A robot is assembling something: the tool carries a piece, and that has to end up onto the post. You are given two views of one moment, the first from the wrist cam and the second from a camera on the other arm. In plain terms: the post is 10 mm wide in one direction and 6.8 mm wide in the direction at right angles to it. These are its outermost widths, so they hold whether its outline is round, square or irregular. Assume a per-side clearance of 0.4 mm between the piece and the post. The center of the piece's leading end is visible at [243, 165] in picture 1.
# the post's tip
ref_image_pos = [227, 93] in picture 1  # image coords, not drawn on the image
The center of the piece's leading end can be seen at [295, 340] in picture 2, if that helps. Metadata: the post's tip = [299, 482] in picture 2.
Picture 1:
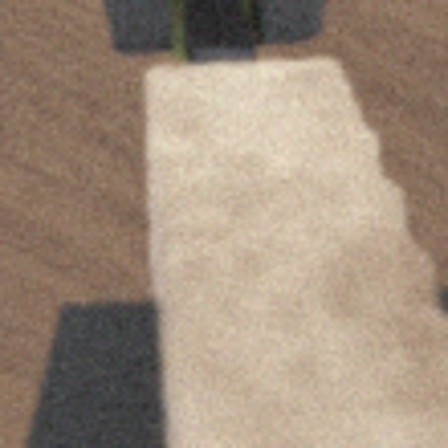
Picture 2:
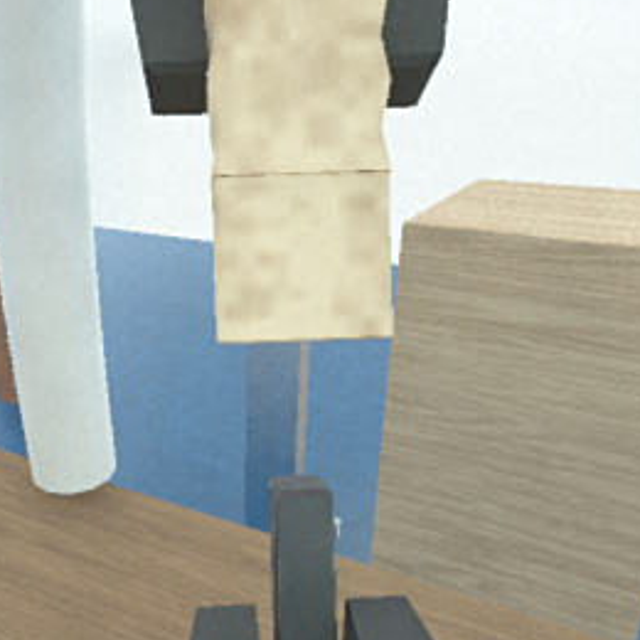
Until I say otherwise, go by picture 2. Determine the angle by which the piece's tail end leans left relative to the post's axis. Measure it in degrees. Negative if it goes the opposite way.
0
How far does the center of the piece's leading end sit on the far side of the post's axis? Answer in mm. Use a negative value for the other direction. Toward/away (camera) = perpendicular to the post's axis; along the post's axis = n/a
0.0
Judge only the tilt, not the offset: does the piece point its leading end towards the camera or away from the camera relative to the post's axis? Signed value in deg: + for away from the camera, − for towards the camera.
0
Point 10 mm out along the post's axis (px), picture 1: [236, 133]
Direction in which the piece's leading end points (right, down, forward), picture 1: [-0.01, -0.31, 0.95]
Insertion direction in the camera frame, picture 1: [-0.01, -0.31, 0.95]
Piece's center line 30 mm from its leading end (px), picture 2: [288, 80]
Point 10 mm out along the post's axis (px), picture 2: [297, 399]
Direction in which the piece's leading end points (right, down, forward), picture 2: [0.03, 1.00, 0.08]
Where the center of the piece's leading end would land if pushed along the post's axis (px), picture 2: [299, 482]
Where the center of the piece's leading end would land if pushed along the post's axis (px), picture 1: [227, 93]
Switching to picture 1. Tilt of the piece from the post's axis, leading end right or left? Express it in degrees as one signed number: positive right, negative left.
0
